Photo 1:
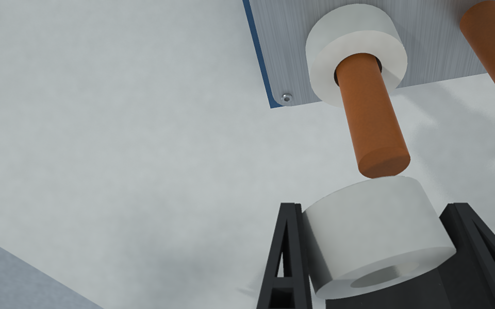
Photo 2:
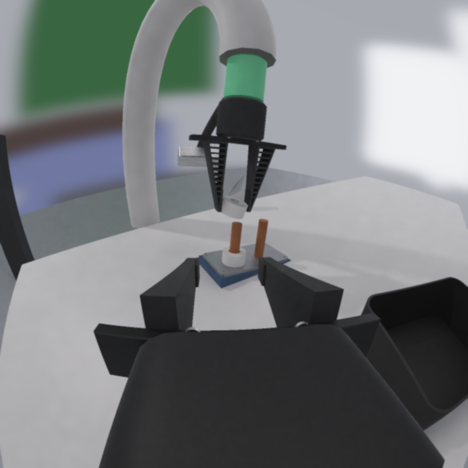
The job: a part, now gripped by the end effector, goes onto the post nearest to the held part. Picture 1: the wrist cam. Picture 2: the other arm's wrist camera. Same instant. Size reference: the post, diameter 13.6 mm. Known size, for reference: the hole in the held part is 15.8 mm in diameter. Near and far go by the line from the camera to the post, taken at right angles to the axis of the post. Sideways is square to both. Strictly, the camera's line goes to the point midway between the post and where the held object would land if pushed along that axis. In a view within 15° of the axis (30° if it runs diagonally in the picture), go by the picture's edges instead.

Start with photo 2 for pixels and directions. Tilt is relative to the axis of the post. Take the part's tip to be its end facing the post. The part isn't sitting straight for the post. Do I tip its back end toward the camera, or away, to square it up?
Away

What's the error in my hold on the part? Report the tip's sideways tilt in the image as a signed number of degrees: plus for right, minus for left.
-16°

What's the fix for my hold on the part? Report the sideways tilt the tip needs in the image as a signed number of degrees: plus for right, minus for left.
16°

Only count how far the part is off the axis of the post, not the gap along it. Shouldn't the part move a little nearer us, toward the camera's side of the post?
No

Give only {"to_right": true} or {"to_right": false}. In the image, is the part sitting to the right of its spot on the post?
{"to_right": false}
